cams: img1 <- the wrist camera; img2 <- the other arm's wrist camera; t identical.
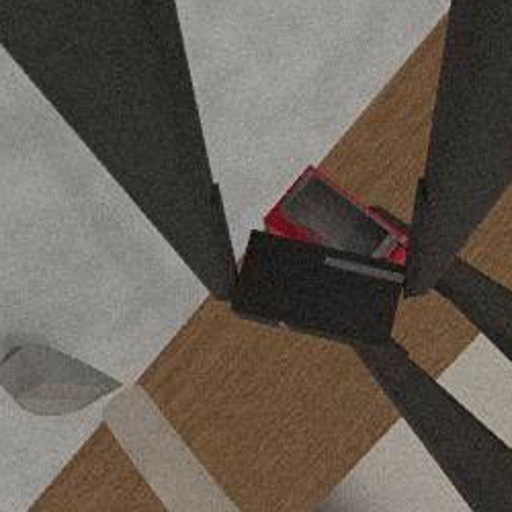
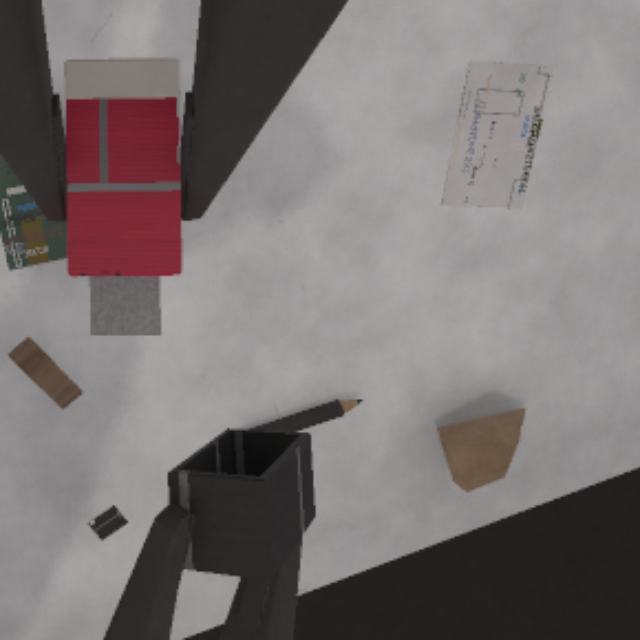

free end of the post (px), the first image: [338, 219]
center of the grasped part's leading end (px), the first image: [320, 298]
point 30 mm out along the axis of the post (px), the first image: [339, 183]
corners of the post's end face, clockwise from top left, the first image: [311, 167], [397, 234], [365, 272], [279, 205]
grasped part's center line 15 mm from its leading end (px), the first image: [318, 288]
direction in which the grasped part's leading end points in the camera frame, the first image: [0.04, 0.15, 0.99]
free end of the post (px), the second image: [125, 326]
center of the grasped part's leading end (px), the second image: [244, 450]
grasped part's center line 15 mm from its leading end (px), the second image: [248, 530]
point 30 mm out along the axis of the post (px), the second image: [127, 472]
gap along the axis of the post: 22 mm
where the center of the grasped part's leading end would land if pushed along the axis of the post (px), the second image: [241, 332]
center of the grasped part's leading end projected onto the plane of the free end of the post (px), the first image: [321, 313]
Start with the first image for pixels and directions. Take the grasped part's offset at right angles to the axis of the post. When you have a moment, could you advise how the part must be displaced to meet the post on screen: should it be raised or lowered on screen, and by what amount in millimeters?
Raised, 25 mm
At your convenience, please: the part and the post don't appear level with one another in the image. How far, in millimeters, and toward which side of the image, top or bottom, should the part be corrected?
Toward the top, 25 mm
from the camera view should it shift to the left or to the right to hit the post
to the right
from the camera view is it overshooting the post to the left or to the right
to the left
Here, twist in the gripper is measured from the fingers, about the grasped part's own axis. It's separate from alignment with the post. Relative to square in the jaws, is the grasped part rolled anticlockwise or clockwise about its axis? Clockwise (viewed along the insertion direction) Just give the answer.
clockwise
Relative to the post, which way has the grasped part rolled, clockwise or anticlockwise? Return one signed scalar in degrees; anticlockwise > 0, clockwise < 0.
25
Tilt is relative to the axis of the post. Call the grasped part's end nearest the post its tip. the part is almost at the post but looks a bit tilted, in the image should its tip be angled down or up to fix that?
its tip should be angled down.
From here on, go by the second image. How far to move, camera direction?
11 mm away from the camera.
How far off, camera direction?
11 mm too close to the camera.
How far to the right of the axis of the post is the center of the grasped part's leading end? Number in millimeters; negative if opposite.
23
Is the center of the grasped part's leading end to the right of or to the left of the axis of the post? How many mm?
right, 23 mm
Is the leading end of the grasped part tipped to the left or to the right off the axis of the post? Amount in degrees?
left, 2°
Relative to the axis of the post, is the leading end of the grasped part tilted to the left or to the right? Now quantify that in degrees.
left, 2°
